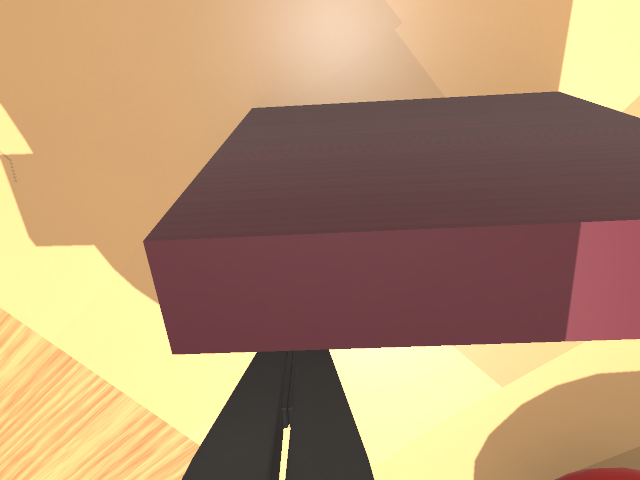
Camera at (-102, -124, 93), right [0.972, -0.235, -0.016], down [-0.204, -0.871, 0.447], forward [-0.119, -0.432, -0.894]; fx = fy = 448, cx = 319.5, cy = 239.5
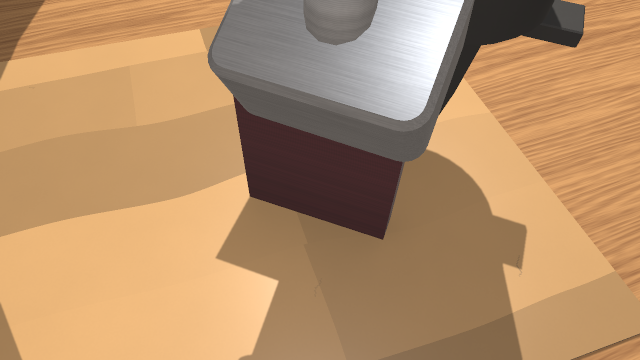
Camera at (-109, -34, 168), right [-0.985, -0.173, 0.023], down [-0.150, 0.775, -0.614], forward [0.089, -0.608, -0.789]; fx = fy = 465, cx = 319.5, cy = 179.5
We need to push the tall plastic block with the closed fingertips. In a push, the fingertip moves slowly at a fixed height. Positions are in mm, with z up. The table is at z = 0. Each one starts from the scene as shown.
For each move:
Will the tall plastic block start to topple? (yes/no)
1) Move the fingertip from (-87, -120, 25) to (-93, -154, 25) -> yes
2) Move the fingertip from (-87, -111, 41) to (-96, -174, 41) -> yes
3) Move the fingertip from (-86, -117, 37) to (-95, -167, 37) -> yes
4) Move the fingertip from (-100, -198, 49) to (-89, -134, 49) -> yes
